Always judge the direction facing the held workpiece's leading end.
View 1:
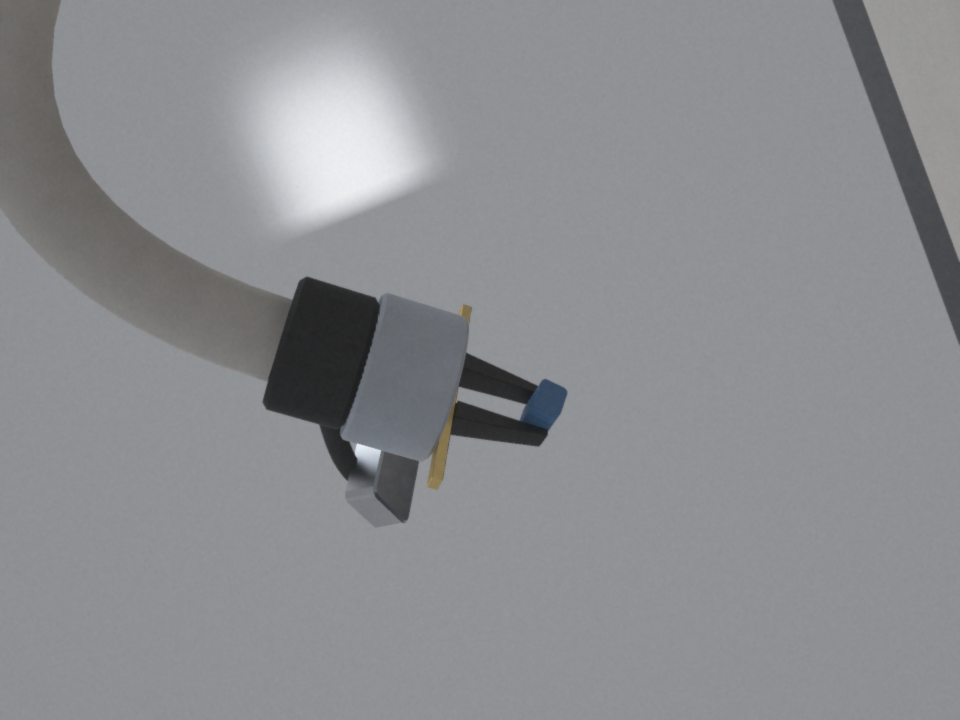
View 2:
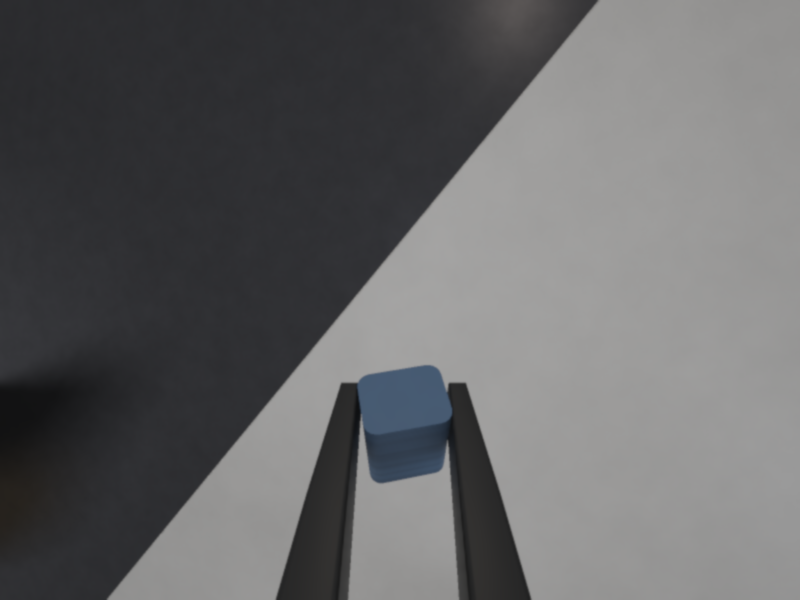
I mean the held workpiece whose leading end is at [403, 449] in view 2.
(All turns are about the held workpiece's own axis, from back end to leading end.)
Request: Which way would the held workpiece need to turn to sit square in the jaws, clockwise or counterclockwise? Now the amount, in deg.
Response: 11 deg counterclockwise
